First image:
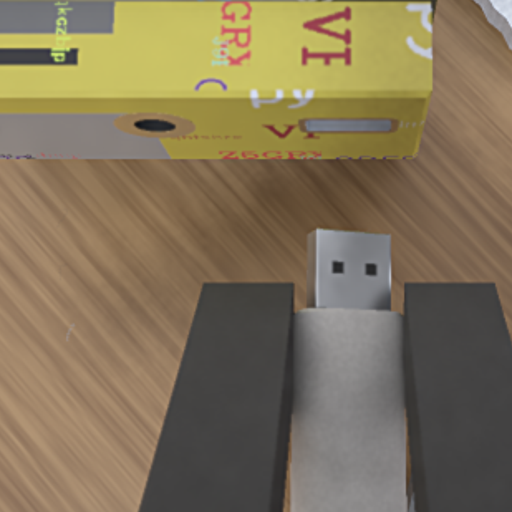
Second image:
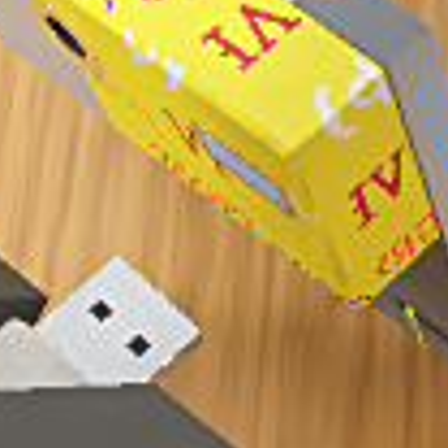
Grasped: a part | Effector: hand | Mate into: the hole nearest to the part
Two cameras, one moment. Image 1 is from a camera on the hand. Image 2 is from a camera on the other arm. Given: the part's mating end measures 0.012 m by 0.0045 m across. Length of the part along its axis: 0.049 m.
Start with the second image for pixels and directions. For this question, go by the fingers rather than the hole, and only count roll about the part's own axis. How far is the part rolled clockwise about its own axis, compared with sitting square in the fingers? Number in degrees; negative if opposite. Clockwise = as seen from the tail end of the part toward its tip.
21

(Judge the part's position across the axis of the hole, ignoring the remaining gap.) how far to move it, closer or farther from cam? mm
closer, 6.0 mm

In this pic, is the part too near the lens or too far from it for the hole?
Too far

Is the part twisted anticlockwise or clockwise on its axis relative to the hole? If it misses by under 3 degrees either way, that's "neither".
Clockwise

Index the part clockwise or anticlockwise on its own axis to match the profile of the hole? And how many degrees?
Anticlockwise, 21 degrees
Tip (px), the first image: [349, 233]
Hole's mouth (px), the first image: [348, 125]
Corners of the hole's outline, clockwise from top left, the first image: [305, 120], [391, 120], [390, 130], [306, 130]
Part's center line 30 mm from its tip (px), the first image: [349, 436]
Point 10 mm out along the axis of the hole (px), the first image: [348, 191]
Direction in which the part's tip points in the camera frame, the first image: [0.00, -0.98, 0.19]
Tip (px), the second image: [161, 297]
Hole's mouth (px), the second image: [243, 169]
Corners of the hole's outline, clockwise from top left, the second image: [196, 125], [277, 186], [289, 212], [209, 152]
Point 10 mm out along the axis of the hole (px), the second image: [172, 231]
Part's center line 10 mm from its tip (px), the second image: [90, 361]
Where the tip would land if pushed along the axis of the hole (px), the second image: [262, 208]
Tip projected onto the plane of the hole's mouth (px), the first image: [349, 140]
